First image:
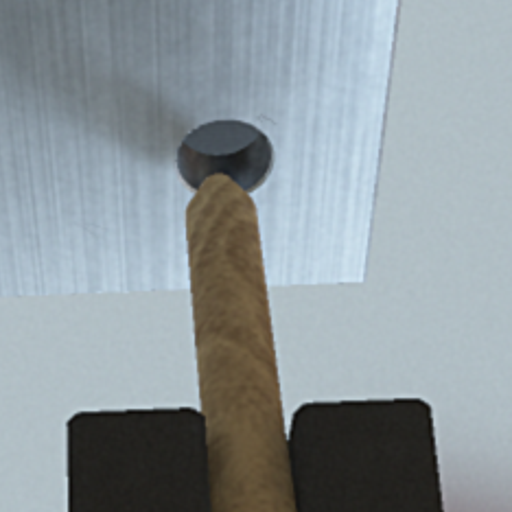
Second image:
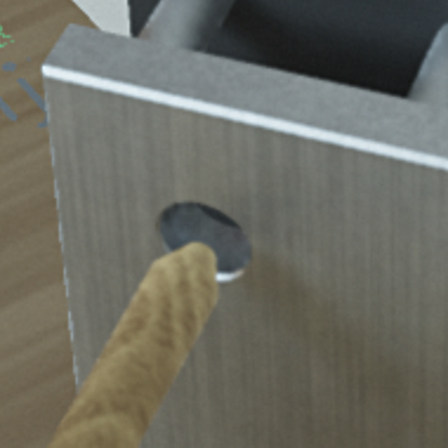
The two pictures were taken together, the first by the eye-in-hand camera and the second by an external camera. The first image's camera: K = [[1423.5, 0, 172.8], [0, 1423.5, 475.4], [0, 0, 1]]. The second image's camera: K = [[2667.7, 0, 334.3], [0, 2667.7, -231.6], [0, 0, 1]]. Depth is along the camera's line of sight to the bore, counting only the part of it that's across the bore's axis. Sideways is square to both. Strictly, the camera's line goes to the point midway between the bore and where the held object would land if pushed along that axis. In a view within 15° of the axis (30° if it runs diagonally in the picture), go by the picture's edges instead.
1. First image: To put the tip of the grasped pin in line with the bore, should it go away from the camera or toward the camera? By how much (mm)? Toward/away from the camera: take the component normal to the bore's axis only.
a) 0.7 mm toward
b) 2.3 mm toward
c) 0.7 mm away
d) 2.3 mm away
a
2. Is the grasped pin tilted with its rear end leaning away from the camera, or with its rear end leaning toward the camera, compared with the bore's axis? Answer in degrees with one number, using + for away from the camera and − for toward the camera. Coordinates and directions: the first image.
1
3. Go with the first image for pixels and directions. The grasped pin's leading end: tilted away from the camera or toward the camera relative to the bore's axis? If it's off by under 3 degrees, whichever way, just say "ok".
ok
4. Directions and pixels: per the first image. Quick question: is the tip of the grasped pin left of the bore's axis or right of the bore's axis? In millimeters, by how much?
0.7 mm left
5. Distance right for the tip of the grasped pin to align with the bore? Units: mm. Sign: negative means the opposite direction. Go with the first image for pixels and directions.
0.7
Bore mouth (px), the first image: (224, 161)
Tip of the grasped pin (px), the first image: (217, 185)
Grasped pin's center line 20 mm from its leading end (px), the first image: (238, 377)
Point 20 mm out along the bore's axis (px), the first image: (244, 346)
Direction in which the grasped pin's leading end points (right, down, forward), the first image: [-0.05, -0.78, 0.62]
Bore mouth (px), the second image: (203, 241)
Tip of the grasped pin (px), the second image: (200, 254)
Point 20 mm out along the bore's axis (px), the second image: (95, 437)
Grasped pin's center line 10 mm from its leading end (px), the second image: (147, 349)
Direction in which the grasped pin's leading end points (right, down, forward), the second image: [0.34, -0.54, 0.77]
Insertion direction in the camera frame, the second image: [0.34, -0.55, 0.77]
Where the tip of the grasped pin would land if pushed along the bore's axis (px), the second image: (210, 235)
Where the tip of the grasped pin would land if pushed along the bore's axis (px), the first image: (215, 169)
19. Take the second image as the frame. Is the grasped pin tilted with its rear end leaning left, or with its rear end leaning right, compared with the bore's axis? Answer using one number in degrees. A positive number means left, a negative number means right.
0
